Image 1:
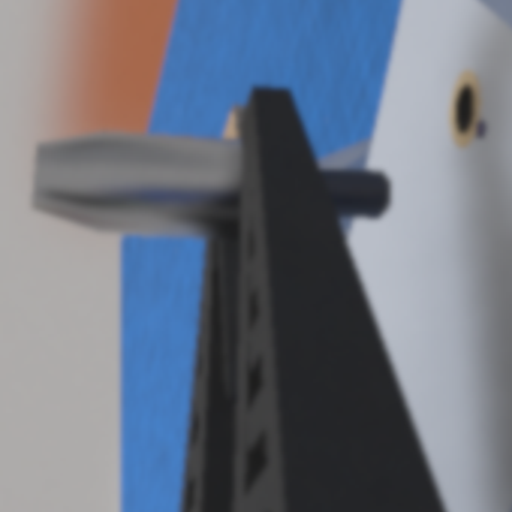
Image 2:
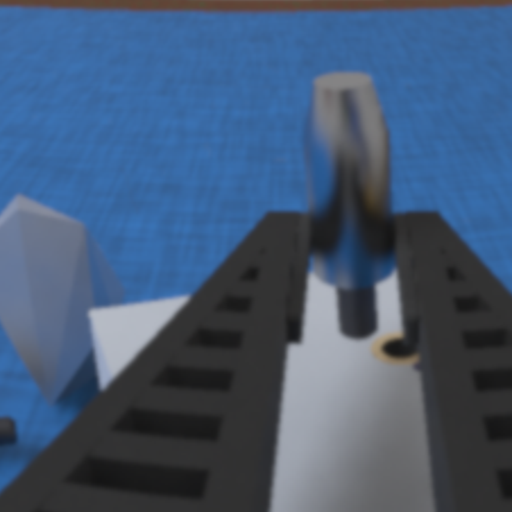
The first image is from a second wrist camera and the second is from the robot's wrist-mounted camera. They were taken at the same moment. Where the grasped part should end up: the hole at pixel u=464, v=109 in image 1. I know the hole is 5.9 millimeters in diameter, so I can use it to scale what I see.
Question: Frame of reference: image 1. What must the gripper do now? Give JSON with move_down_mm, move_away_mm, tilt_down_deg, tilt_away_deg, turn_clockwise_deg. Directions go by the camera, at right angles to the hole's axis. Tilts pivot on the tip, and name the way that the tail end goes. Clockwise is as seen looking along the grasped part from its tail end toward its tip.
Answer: {"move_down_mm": -10.0, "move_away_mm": 0.3, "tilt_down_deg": -2, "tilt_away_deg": -3, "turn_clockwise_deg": 0}
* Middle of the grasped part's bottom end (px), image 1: (387, 194)
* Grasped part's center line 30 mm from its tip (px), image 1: (110, 182)
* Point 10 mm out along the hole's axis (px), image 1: (381, 103)
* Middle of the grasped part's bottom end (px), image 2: (359, 332)
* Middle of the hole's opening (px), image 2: (400, 348)
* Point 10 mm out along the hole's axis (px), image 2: (401, 295)
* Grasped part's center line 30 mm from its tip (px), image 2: (346, 140)
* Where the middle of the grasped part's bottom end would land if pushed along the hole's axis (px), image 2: (358, 379)
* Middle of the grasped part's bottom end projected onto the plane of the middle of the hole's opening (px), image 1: (459, 197)

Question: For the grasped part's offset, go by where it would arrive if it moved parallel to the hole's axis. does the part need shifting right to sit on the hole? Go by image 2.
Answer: yes

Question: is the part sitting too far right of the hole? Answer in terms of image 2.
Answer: no
